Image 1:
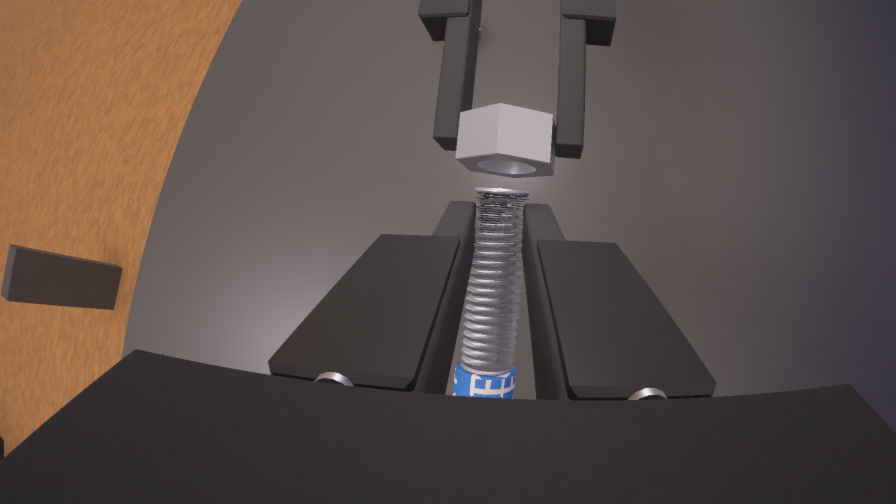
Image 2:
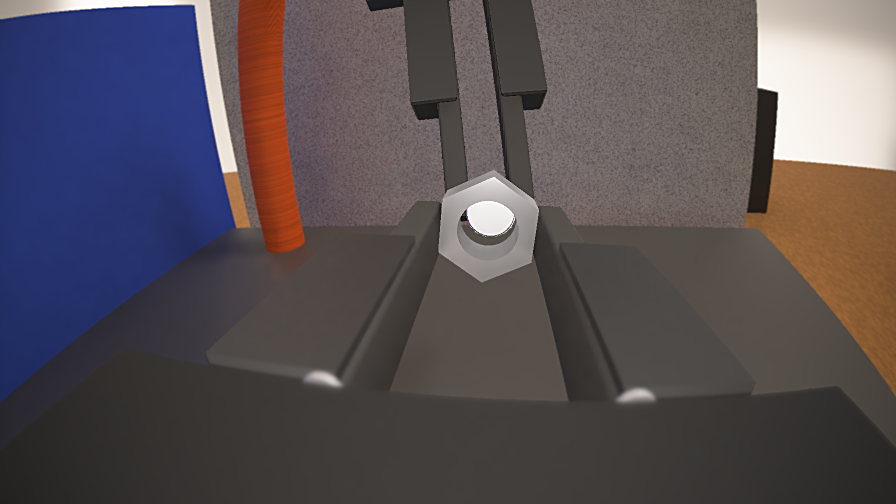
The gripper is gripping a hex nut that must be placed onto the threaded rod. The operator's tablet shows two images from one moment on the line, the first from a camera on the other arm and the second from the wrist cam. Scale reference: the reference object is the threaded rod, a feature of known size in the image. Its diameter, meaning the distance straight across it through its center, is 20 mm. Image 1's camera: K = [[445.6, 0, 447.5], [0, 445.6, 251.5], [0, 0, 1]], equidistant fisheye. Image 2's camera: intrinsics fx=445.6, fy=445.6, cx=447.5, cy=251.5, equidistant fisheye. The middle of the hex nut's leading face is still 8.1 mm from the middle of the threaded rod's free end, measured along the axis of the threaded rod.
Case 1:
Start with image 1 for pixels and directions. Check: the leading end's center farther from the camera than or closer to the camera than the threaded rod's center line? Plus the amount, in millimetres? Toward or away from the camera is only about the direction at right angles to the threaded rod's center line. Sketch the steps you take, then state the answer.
Leading end at [506, 167], threaded rod at [501, 189]
Gap along the axis ≈ 8.1 mm
Pushed straight on, it lands at [504, 190]
Its miss has a component of 0.2 px farther from the camera
Scale that way ≈ 0.12 px/mm
Offset = 0.2 / 0.12 = 1.7 mm
So: 1.7 mm farther
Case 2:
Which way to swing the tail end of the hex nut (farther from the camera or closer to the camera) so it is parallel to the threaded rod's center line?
Closer
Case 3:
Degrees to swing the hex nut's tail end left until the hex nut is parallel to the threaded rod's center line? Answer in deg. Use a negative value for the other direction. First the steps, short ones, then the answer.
Leading end at [506, 167]
10 mm back along its center line: [508, 140]
If it were straight, that would be at [508, 139]
The difference has a component of 0.4 px right
At about 2.83 px/mm, that's 0.4 / 2.83 = 0.1 mm
Its tail end leans asin(0.1 / 10) = 1° that way, so its leading end points left
So: 1
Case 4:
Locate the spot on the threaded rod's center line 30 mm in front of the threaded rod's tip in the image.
[507, 105]
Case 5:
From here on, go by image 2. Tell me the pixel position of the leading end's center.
[488, 219]
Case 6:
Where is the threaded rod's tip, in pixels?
[490, 212]
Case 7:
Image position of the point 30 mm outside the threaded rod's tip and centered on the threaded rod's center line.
[490, 222]
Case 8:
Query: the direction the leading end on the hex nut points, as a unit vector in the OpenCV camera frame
[0.10, -0.31, 0.94]
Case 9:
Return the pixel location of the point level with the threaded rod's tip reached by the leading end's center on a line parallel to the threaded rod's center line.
[488, 216]
